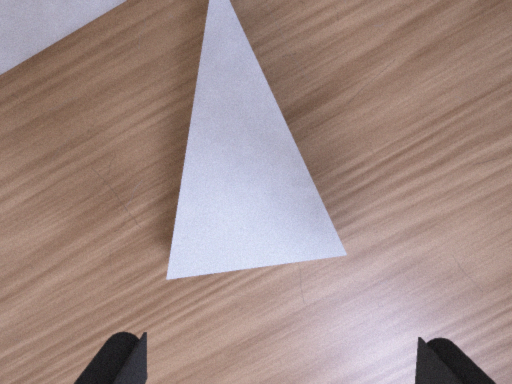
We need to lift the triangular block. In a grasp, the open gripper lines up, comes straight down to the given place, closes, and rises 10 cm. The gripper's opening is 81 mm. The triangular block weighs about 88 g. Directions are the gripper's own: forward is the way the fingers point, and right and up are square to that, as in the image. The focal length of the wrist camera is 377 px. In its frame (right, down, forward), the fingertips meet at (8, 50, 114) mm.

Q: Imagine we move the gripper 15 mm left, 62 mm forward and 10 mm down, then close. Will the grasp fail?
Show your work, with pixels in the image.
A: Open fingertips: (151, 302) and (325, 305)
Their height above the table: 5 mm
Way in: clear.
Between the pads: nothing. They close 9 mm to the side of it.
Answer: Yes
